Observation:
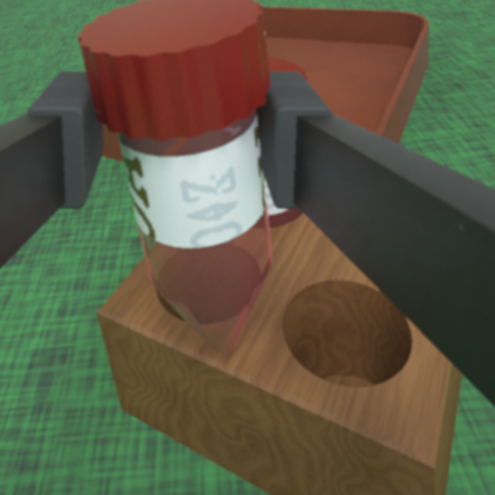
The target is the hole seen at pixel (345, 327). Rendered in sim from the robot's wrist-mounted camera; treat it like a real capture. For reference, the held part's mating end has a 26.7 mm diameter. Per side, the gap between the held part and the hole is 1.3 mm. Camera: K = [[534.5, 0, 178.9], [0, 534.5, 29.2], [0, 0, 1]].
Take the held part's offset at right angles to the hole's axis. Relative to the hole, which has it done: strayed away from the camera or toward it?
toward

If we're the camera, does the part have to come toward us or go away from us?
away from us

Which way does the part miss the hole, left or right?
left

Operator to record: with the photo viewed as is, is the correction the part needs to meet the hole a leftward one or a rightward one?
Rightward
